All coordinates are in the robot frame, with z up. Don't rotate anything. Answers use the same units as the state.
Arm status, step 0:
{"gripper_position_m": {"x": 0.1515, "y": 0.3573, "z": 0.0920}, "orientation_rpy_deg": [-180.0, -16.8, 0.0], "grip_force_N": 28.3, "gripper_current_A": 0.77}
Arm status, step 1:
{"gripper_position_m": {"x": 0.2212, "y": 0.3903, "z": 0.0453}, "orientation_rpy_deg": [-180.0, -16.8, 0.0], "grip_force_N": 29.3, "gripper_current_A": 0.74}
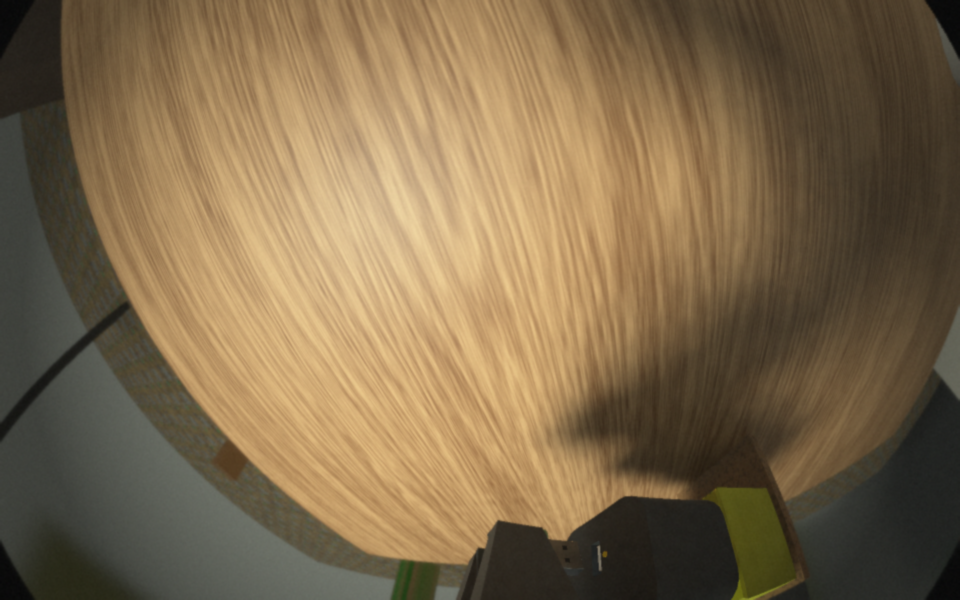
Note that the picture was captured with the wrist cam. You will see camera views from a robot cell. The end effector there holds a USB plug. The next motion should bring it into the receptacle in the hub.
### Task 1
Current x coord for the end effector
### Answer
0.2212

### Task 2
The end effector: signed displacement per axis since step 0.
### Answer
{"x": 0.0697, "y": 0.0330, "z": -0.0467}
